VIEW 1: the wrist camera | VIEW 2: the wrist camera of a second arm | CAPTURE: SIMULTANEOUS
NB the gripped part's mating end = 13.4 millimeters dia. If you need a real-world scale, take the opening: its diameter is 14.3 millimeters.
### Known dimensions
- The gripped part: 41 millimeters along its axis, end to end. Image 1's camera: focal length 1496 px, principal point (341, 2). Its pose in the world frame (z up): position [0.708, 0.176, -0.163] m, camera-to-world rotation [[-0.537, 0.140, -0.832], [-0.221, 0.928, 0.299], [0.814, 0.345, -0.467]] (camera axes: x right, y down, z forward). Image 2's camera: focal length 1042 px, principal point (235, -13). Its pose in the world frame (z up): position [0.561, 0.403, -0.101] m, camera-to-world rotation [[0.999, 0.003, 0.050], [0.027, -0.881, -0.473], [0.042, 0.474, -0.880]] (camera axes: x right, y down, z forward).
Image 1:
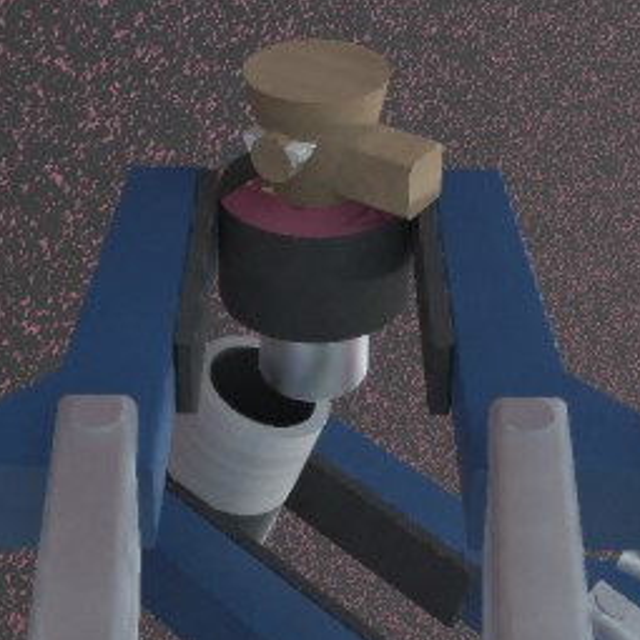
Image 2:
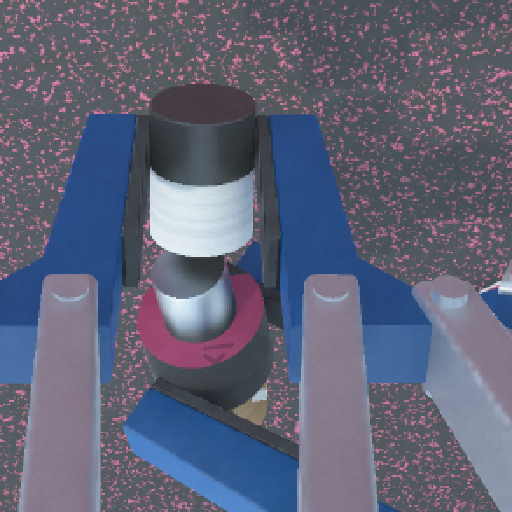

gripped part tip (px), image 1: (313, 368)
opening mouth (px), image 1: (263, 385)
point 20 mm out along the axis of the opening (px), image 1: (322, 262)
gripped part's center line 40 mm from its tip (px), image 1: (316, 79)
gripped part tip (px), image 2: (188, 268)
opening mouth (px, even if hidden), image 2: (201, 229)
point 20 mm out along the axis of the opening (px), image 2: (200, 327)
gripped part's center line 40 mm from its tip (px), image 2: (224, 400)
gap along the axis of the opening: 5.1 mm
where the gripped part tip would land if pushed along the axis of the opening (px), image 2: (188, 241)
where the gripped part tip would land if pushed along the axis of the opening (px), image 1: (298, 399)

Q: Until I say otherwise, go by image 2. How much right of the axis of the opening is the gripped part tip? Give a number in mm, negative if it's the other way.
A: -2.3

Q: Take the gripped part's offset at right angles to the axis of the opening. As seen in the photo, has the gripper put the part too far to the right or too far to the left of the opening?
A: It has put it too far to the left.

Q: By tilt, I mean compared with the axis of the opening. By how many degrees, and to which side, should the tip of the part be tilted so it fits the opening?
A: 10° to the right

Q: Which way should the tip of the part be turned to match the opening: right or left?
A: Right

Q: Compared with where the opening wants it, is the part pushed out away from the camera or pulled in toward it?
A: Pulled in

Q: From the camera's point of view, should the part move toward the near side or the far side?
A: Toward the far side.

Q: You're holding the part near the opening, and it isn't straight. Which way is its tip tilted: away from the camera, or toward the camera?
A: toward

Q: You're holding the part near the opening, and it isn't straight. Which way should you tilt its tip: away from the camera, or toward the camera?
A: away
